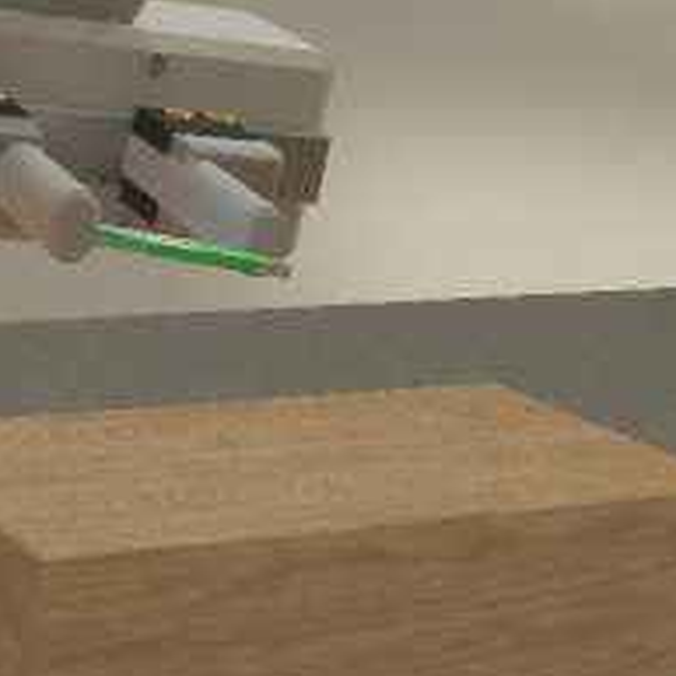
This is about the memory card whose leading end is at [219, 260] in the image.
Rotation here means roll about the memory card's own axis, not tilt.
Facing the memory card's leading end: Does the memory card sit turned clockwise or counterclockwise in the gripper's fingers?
Clockwise
